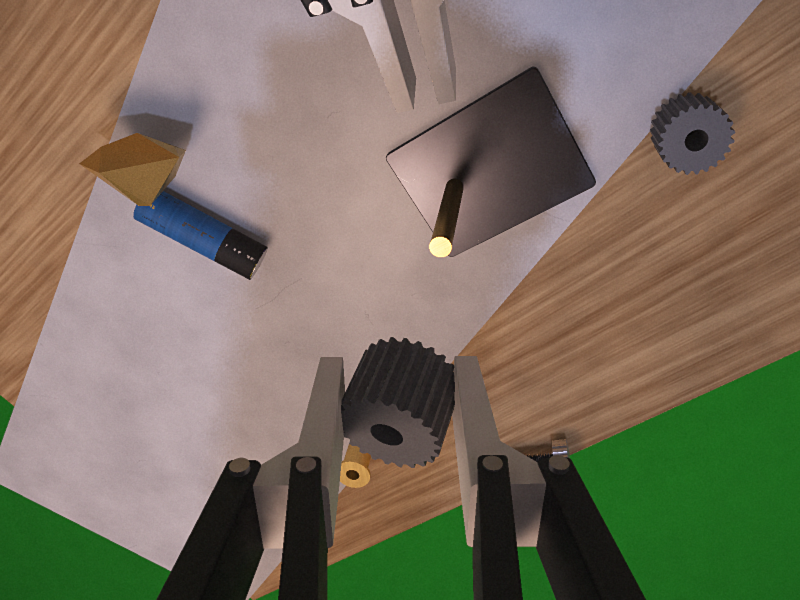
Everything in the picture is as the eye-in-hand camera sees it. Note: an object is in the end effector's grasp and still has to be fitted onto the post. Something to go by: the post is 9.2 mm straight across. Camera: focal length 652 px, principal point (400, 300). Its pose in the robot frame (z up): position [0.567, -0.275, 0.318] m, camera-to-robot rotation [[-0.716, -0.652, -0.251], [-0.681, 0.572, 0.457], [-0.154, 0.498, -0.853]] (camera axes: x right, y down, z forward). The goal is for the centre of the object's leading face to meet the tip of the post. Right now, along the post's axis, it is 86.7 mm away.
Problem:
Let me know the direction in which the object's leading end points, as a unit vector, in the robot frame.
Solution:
[0.05, -0.29, -0.96]

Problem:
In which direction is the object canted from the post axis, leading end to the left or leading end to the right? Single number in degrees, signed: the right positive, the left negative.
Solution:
6.8

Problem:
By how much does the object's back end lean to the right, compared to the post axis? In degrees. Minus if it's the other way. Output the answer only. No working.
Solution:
-6.8

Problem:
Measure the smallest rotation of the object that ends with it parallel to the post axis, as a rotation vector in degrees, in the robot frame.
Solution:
[17, 3, 0]

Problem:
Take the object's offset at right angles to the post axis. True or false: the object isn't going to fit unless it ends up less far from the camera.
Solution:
True

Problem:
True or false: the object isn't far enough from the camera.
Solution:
False

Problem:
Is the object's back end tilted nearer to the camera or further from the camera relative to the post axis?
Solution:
further

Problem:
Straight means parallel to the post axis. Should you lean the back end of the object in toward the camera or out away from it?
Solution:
toward

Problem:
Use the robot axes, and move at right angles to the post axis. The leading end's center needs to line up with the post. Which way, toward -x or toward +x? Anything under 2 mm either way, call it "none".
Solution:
none
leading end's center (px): (411, 373)
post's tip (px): (440, 247)
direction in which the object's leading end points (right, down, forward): [0.31, -0.67, 0.67]
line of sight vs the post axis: 26.0°
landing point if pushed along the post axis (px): (440, 249)
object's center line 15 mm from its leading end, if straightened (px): (403, 405)
